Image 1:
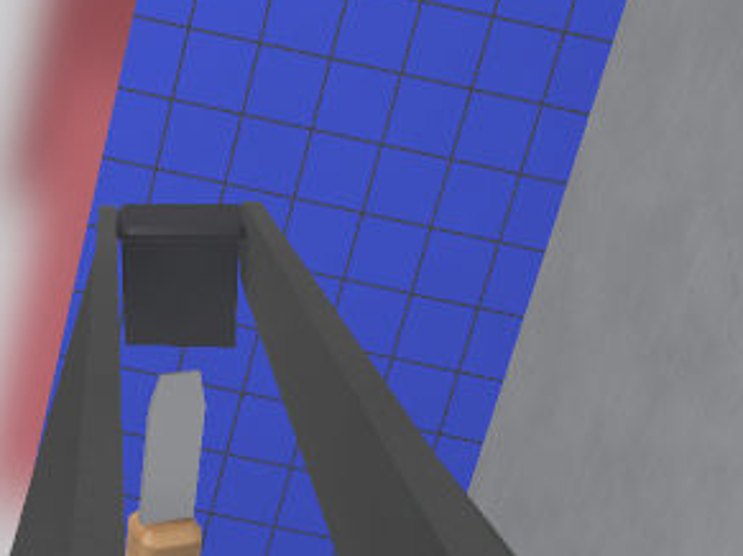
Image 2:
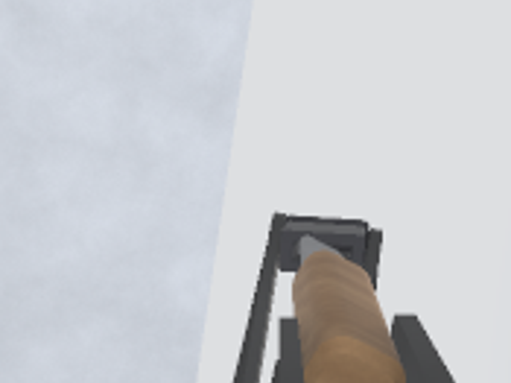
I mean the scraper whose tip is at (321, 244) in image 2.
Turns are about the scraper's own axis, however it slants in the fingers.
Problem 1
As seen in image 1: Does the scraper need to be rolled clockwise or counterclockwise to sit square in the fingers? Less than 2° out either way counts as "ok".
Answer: clockwise

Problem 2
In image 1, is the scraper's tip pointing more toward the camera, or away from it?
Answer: toward

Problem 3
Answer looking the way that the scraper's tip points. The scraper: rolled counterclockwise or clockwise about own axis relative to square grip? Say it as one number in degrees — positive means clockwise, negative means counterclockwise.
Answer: 29.8

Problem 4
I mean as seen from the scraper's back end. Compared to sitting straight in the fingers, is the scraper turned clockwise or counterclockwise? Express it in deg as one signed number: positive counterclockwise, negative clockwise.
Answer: -29.8
